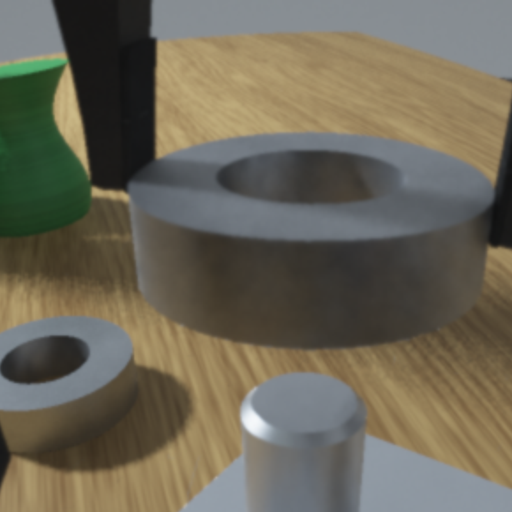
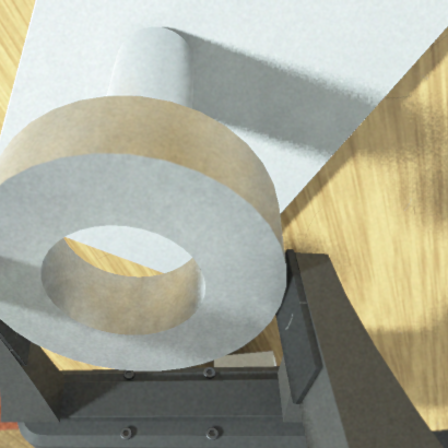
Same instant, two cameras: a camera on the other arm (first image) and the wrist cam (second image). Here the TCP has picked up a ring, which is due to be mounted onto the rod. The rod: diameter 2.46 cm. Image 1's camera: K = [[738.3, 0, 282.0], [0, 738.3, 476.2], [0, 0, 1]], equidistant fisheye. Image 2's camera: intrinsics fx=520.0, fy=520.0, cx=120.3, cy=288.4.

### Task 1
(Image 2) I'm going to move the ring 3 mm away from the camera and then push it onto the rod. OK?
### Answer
Yes. It's already straight, so go ahead.
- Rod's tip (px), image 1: (303, 400)
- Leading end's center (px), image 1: (310, 264)
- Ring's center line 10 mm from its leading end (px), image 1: (311, 211)
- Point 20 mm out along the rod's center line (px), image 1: (304, 308)
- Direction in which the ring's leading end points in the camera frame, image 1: [0.01, 0.76, 0.65]
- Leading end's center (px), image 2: (131, 227)
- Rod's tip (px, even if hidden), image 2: (140, 162)
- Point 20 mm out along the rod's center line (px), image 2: (132, 215)
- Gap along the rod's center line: 27 mm
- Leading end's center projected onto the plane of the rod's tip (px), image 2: (142, 151)
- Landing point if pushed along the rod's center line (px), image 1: (308, 391)
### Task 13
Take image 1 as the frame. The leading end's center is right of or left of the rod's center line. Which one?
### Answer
Right
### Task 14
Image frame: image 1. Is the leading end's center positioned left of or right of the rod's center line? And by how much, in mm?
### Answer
Right, 1 mm
